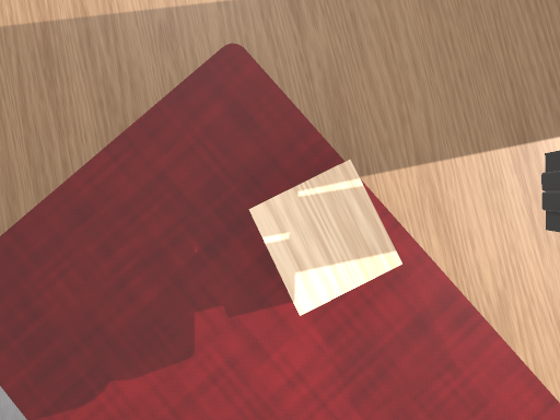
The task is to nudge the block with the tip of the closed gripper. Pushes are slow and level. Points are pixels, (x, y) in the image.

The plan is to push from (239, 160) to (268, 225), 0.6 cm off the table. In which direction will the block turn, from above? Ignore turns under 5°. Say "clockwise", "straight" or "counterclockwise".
counterclockwise
